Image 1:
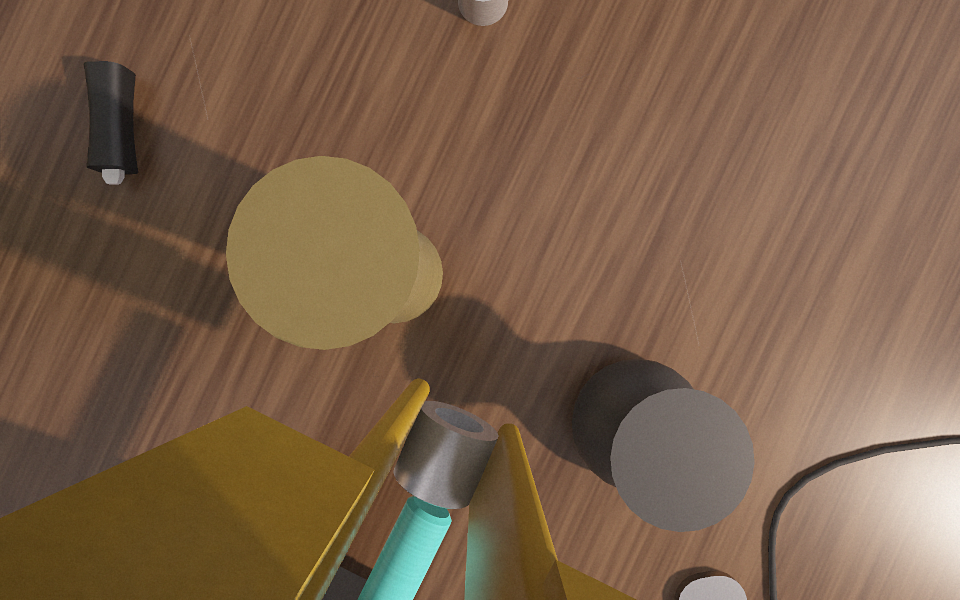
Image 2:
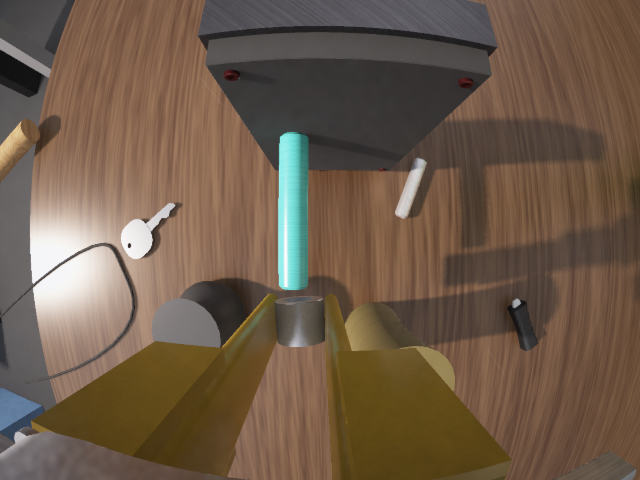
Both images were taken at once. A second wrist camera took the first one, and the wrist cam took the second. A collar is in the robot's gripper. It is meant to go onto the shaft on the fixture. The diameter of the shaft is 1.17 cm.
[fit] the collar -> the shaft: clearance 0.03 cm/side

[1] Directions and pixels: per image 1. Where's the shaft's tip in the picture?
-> [431, 506]
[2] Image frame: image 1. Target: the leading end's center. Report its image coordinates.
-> [432, 485]
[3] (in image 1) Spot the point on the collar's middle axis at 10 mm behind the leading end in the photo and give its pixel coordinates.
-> [448, 446]
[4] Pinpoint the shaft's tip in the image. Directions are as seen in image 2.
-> [293, 287]
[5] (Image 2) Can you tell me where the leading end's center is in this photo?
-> [298, 299]
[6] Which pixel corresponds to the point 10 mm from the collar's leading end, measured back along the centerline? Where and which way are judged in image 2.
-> [300, 323]
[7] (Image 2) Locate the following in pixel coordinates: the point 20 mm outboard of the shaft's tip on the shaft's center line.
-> [294, 335]
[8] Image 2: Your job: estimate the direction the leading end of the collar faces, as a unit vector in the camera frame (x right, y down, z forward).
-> [-0.07, -1.00, 0.06]
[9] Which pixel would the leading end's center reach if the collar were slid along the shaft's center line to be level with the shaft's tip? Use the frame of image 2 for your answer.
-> [298, 288]
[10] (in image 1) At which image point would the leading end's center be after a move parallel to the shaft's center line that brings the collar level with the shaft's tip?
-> [423, 502]
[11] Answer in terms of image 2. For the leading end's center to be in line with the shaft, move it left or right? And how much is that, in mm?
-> 2.0 mm left
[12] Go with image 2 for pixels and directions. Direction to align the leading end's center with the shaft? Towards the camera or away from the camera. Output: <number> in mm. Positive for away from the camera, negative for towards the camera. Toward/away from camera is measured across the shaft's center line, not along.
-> 0.3
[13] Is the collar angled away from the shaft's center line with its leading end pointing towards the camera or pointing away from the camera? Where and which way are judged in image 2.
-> away
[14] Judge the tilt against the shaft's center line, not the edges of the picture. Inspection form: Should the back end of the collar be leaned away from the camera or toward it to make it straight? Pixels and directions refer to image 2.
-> The back end should be leaned 3° away from the camera.
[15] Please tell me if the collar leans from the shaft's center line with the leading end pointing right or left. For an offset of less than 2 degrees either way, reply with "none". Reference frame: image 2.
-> left
